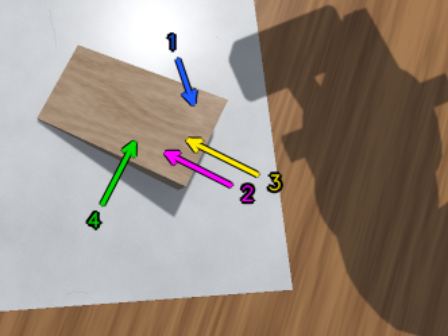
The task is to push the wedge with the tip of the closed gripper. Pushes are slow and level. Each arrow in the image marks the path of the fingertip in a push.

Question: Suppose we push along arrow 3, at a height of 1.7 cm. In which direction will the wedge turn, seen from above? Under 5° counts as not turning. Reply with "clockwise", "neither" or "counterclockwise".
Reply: neither
